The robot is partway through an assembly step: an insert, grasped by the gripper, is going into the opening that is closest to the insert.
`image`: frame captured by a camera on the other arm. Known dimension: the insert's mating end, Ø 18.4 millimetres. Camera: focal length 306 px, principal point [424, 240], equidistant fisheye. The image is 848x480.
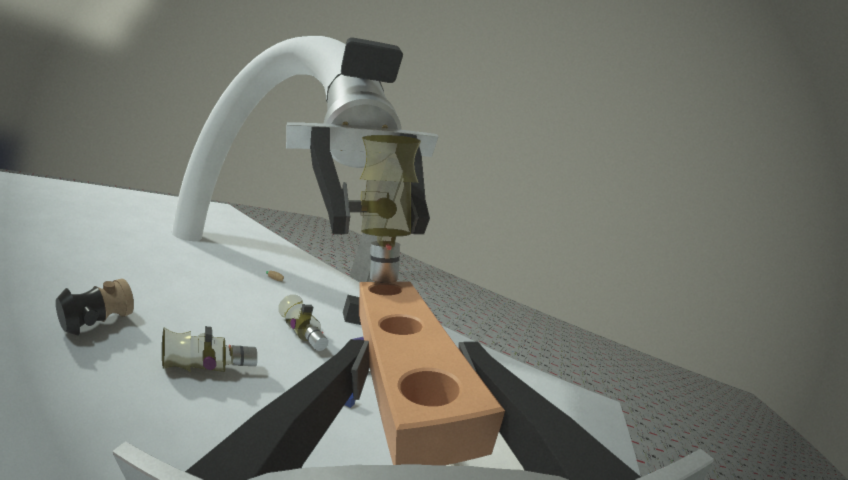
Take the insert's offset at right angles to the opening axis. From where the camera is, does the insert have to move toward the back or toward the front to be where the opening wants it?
front

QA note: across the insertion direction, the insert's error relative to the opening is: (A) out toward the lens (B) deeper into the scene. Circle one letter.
B

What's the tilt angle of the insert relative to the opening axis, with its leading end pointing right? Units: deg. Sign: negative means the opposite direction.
0

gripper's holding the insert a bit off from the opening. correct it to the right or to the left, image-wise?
to the right

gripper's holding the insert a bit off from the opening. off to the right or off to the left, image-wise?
to the left
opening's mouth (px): [385, 288]
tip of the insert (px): [384, 278]
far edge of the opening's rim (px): [385, 283]
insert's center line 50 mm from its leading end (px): [387, 200]
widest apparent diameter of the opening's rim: 33 px
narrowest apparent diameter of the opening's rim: 11 px
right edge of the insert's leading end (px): [397, 279]
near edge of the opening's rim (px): [385, 294]
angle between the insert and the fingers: 55°
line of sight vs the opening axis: 70°
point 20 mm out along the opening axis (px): [386, 257]
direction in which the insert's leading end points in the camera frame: [-0.07, 0.98, 0.19]
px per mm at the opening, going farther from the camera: 0.6
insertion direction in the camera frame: [-0.07, 0.98, 0.19]
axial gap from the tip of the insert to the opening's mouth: 2.6 mm
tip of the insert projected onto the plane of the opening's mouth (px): [384, 282]
